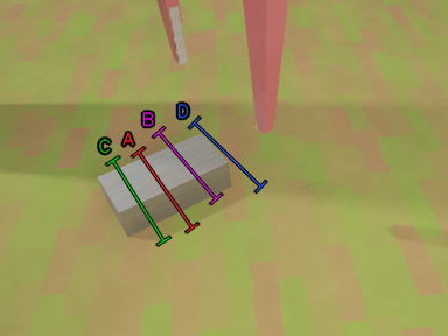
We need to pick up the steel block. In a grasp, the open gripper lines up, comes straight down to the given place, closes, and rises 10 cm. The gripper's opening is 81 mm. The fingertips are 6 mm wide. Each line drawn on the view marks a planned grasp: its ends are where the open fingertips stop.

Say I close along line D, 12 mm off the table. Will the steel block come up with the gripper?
No
